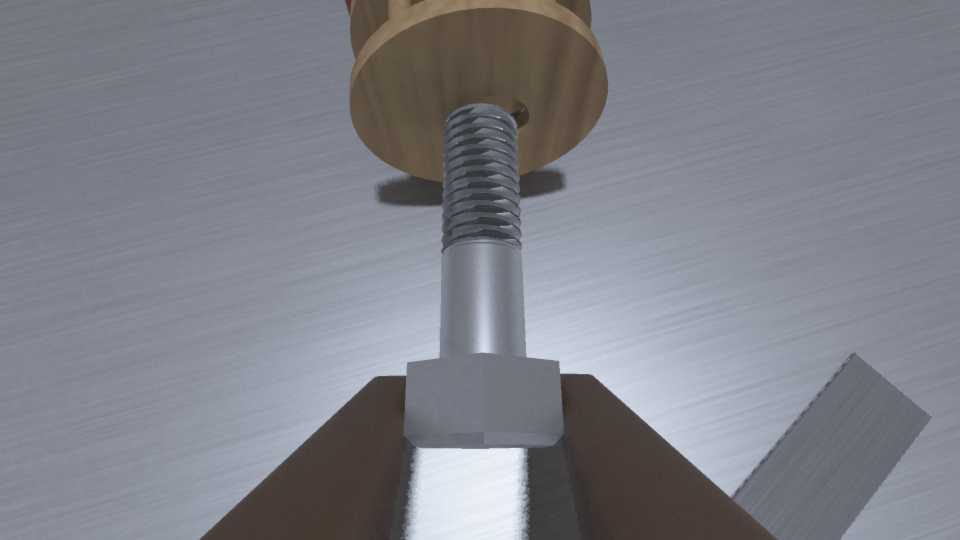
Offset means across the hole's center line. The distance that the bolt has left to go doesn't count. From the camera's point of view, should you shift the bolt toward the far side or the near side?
The far side
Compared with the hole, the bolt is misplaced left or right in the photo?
Left
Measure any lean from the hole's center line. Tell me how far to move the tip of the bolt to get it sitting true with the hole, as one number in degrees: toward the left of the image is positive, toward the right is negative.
5°
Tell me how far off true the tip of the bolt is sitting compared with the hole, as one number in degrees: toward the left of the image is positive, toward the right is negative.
-5°
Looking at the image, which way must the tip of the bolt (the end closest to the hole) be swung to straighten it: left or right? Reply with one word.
left
